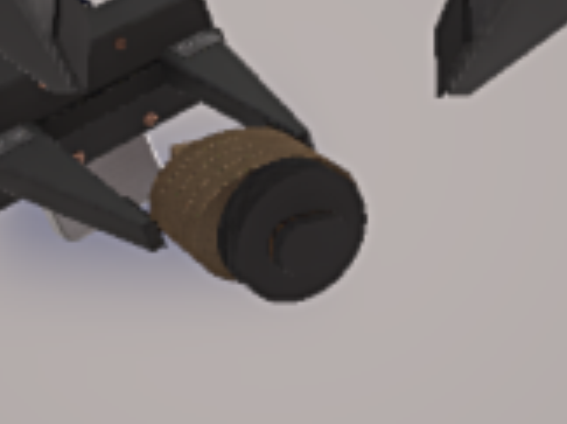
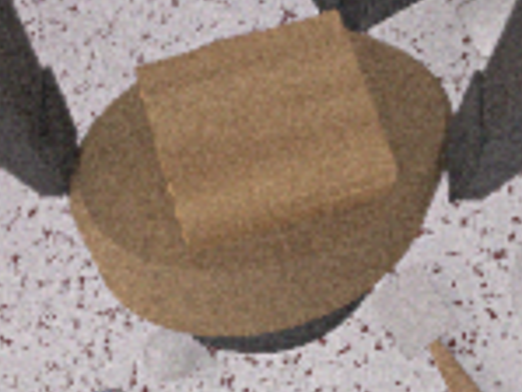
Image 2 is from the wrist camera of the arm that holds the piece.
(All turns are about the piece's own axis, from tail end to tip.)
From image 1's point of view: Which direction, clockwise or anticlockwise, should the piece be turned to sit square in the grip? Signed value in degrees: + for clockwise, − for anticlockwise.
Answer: -18
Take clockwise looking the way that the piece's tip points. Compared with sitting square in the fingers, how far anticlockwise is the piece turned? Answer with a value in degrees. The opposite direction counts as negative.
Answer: 18
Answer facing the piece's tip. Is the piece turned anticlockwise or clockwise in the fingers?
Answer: Clockwise
